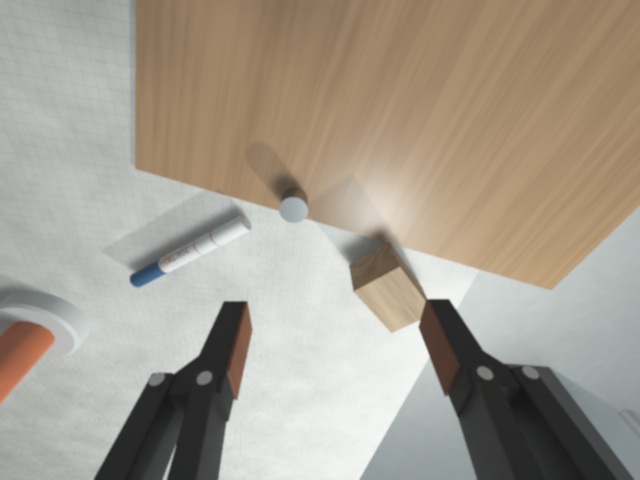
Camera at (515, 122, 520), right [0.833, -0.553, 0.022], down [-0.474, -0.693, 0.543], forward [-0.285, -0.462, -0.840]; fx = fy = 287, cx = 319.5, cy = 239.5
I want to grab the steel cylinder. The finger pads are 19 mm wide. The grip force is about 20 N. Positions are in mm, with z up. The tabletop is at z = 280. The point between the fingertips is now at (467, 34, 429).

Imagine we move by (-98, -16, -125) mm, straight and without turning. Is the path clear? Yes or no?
Yes

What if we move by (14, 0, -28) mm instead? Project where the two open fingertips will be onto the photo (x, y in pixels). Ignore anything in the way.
(281, 262) and (429, 261)

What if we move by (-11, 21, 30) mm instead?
(168, 359) and (394, 355)
